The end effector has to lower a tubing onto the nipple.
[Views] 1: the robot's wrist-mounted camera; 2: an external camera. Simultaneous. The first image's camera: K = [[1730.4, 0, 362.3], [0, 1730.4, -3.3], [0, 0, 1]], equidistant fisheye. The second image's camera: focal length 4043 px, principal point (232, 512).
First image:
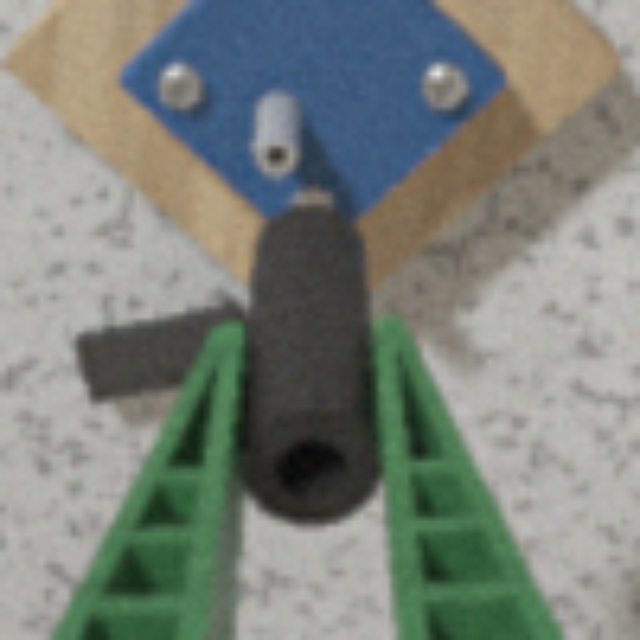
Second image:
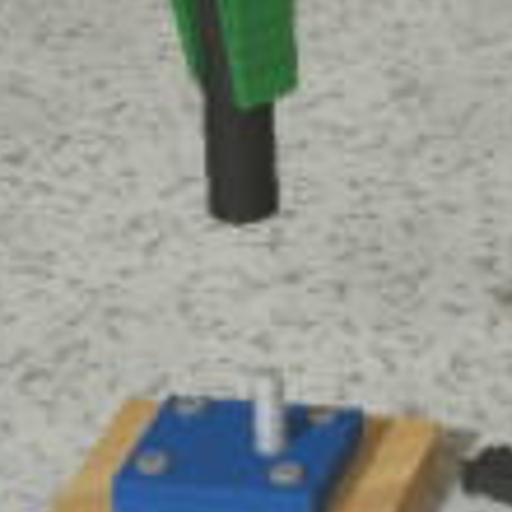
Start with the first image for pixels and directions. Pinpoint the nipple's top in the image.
(276, 157)

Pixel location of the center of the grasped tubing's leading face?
(309, 254)

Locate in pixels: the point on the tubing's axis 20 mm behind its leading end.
(310, 354)

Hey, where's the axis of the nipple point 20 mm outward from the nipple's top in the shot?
(272, 233)

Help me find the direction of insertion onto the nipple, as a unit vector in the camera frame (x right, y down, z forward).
[-0.03, -0.30, 0.95]

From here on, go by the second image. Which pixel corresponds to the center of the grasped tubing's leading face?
(243, 211)

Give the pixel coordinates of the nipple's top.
(267, 371)

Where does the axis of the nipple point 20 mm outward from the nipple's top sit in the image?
(262, 256)

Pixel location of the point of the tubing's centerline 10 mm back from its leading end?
(240, 152)

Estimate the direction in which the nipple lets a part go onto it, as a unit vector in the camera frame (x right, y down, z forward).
[0.05, 0.89, 0.45]

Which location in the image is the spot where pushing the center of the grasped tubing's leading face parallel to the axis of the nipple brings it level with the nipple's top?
(251, 364)

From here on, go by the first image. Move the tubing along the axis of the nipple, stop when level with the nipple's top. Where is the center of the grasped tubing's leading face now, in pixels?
(309, 151)

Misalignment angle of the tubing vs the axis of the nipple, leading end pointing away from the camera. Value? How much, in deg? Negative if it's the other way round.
0

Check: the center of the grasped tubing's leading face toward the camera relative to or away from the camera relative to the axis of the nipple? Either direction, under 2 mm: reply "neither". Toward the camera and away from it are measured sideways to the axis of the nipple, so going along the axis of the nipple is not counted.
neither

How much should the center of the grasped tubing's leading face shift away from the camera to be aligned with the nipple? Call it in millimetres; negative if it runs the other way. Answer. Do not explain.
+1
